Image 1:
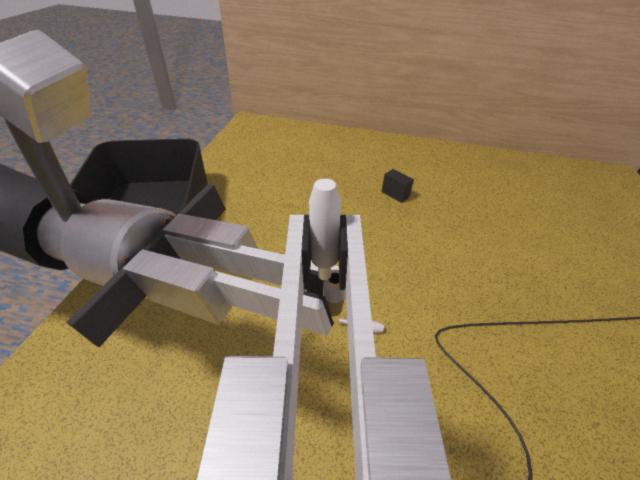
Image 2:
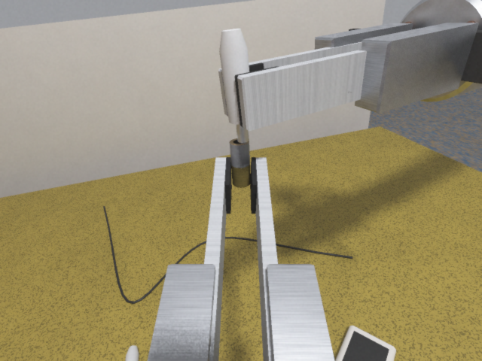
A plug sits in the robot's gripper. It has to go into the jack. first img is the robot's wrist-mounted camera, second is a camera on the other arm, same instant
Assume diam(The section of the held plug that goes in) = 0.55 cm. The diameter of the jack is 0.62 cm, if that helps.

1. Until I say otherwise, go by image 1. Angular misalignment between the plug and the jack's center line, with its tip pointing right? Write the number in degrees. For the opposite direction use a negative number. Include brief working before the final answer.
Tip at (324, 276)
30 mm back along its center line: (324, 223)
If it were straight, that would be at (327, 227)
The difference has a component of 2.8 px left
At about 2.68 px/mm, that's 2.8 / 2.68 = 1.0 mm
Its tail end leans asin(1.0 / 30) = 2° that way, so its tip points right
=> 2
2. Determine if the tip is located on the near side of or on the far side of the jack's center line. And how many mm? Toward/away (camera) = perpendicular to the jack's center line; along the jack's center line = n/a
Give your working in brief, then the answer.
Image 1: tip at (324, 276), jack at (335, 278)
Image 2: tip at (243, 141), jack at (239, 141)
Let g be the gap along the axis, d the offset away from image 1's camera, and s the offset to the right in image 1
s ≈ -4.5 mm
In image 1 it looks 0.3 mm out along the axis: 0.61 g + 0.8 d + 0.02 s = 0.3
In image 2 it looks -0.2 mm out along the axis: 0.93 g - 0.12 d + 0.34 s = -0.2
Solving: g = 1.4 mm, d = -0.5 mm
=> Near side, 0.5 mm
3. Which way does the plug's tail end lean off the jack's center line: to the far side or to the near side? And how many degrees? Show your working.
If it were straight, the plug would be seen about 37° from end-on
It's seen about 42° from end-on
Its tail end leans 42 - 37 = 5° to the far side, so its tip points to the near side
=> Far side, 5 degrees
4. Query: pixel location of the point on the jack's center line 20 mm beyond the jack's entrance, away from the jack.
(337, 247)
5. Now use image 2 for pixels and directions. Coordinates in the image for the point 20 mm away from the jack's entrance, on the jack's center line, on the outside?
(236, 100)
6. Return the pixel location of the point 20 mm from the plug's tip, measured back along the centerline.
(238, 100)
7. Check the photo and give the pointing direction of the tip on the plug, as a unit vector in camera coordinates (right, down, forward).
[0.11, 0.84, 0.54]
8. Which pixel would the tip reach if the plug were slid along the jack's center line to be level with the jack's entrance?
(243, 144)
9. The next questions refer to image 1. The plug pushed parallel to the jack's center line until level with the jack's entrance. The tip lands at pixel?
(324, 278)
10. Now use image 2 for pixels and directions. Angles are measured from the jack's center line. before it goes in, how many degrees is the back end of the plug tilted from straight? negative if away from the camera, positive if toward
+3°
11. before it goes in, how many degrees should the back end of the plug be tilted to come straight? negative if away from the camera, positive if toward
-3°
